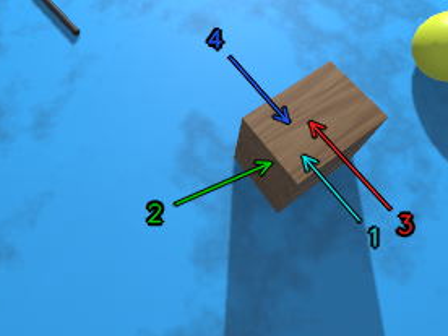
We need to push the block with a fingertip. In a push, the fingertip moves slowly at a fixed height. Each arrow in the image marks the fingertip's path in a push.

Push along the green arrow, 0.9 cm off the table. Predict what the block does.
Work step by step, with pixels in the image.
The push goes from [175, 204] to [270, 162].
In the image, it goes mostly right.
The center of mass is at [303, 139]. Projected to the push's height, it's at [296, 152].
The push's line passes through the center of mass.
Pushing right, through the center of mass, slides it with almost no turn.
Answer: It slides along with almost no turn.
